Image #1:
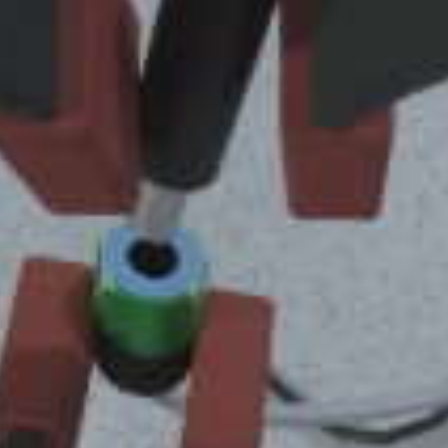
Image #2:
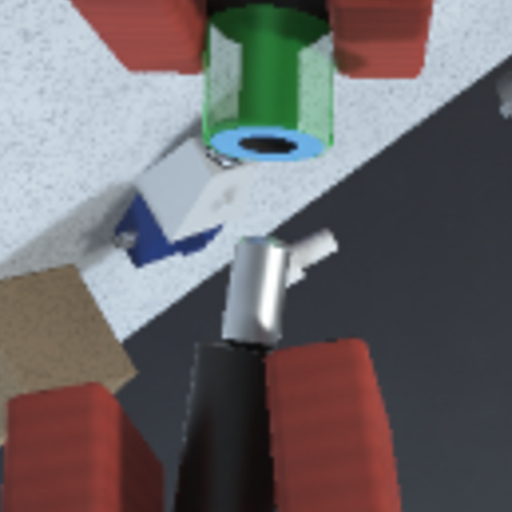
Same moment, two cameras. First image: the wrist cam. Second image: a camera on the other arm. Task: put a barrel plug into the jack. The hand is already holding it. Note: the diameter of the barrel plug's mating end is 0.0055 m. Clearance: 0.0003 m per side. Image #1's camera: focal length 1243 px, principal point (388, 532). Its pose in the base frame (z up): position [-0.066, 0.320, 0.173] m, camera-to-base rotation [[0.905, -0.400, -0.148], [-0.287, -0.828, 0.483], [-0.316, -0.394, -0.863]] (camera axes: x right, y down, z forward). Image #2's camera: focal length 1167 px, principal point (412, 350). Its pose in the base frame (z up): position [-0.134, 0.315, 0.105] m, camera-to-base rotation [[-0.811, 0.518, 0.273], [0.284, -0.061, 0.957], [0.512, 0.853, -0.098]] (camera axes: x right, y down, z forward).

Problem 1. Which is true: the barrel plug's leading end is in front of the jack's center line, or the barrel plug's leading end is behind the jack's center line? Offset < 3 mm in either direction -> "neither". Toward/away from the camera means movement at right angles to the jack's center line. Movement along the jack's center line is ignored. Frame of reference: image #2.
In front
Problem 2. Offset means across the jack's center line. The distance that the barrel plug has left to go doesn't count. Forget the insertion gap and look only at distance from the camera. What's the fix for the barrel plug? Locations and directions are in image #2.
Move it away from the camera.
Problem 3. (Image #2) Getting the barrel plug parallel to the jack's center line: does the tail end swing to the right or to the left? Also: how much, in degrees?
6° right
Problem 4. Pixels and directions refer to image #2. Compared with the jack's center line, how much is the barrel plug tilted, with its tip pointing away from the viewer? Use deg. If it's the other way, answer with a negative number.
-9
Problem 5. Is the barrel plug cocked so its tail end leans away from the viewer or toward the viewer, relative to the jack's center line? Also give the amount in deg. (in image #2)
9° away
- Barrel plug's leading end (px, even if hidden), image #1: (151, 228)
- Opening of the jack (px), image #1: (153, 257)
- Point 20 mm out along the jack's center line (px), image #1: (164, 146)
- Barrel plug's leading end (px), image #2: (264, 238)
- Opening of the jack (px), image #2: (267, 144)
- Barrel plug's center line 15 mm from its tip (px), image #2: (242, 389)
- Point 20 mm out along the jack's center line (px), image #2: (261, 337)
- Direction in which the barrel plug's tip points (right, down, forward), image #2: [0.14, -0.99, -0.02]
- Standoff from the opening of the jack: 10.7 mm
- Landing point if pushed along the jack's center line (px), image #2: (267, 133)
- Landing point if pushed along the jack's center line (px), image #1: (146, 282)
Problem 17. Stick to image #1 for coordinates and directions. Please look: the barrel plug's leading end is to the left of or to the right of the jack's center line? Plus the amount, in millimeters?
0.5 mm left
